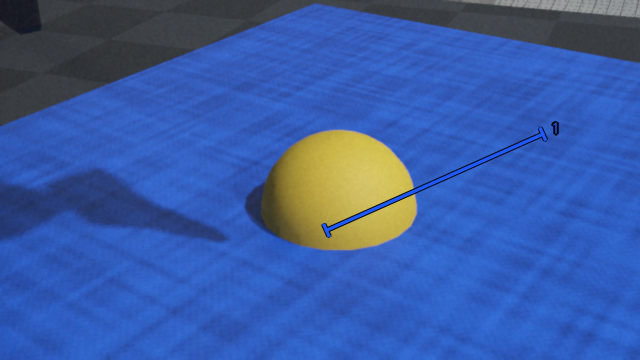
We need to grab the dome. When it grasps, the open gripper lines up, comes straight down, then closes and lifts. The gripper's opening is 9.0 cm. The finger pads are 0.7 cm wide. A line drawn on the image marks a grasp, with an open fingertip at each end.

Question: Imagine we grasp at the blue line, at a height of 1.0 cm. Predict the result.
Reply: A finger catches its edge, and pushes it aside.
